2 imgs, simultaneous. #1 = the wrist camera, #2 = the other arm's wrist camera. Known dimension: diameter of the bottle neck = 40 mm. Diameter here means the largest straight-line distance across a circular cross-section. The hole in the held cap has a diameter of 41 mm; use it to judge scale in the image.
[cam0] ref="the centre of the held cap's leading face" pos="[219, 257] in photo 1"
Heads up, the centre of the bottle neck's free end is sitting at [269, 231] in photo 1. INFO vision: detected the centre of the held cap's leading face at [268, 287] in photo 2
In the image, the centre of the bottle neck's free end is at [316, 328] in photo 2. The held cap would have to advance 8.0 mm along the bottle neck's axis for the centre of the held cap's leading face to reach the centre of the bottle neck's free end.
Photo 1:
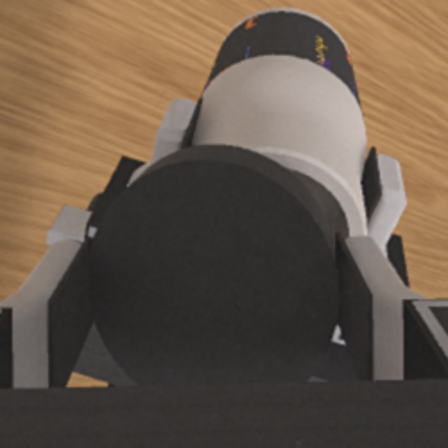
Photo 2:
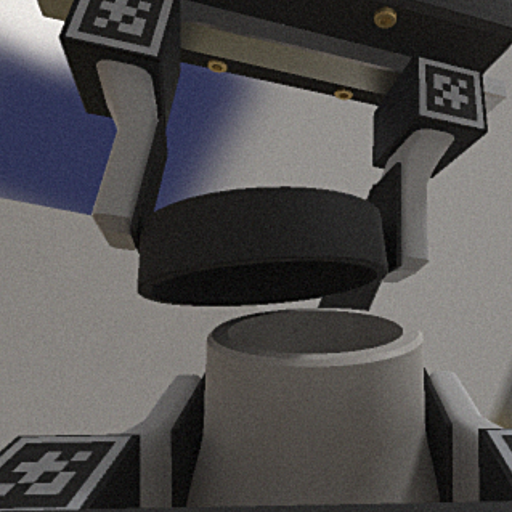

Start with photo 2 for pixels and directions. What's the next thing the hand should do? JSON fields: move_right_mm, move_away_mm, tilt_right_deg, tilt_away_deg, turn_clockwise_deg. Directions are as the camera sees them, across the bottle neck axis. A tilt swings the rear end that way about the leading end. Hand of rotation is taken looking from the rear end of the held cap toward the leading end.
{"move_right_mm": 9.1, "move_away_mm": 1.9, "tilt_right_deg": 4, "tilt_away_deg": -18, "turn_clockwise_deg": 0}

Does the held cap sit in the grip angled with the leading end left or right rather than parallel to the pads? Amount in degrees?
9 degrees right
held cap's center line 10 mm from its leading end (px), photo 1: [209, 284]
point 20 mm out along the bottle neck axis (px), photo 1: [261, 315]
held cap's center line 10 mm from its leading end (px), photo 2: [266, 235]
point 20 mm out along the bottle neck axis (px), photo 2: [316, 222]
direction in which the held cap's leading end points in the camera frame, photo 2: [0.10, 0.91, -0.40]
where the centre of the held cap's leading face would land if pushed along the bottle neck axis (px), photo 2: [267, 331]
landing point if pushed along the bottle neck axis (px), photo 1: [225, 228]

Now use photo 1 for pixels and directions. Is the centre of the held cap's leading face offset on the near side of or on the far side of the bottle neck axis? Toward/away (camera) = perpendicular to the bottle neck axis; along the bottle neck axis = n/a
far side

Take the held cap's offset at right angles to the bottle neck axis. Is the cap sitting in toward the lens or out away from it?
out
